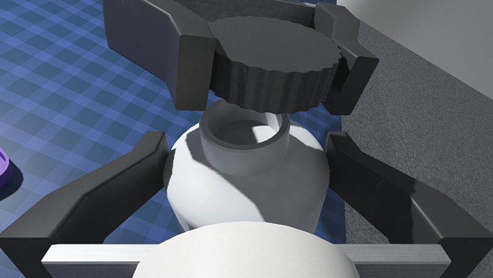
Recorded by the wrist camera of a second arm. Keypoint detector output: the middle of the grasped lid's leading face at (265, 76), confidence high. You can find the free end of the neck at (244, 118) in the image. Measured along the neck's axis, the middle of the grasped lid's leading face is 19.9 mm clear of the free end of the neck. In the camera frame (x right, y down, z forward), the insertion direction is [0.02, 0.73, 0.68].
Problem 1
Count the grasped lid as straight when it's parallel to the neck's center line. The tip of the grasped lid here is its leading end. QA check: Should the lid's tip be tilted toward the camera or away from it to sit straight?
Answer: The tip should be tilted 3° away from the camera.
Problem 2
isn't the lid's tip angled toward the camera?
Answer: yes
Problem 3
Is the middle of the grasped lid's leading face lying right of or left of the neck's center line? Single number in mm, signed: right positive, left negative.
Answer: +7.8
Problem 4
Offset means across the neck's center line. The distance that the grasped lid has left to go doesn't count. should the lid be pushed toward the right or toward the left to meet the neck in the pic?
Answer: toward the left
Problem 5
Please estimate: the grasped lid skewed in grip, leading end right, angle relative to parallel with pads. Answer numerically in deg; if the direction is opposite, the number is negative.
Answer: +6
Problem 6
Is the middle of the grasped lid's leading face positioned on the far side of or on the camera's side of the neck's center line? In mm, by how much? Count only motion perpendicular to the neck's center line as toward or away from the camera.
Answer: camera's side, 2.0 mm
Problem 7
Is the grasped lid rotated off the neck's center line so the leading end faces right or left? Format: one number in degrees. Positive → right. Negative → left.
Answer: -8
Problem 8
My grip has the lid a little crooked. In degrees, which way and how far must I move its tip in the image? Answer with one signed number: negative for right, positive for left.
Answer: -8°
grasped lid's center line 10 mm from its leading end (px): (270, 48)
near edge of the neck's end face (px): (243, 150)
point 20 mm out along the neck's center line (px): (242, 74)
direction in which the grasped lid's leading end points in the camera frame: [-0.12, 0.75, 0.65]
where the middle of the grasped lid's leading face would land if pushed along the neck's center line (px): (264, 121)
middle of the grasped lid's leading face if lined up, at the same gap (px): (242, 74)
